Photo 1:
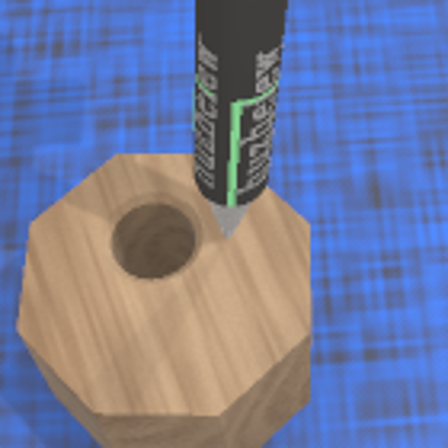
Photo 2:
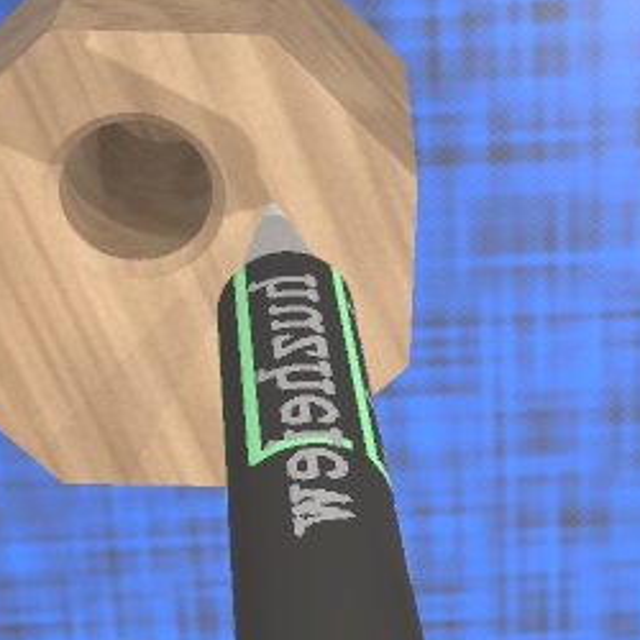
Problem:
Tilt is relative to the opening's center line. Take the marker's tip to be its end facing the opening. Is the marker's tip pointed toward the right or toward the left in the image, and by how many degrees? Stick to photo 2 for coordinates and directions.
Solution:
Toward the left, 5°

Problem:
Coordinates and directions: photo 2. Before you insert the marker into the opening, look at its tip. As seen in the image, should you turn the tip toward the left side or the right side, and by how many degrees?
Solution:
The right side, 5 degrees

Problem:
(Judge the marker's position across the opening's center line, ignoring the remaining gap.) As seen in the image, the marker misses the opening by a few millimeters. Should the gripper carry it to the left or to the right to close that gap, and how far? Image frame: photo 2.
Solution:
To the left, 17 mm

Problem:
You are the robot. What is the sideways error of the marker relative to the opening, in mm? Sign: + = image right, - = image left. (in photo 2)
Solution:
+17 mm

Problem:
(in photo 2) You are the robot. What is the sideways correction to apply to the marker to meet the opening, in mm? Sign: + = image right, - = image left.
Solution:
-17 mm
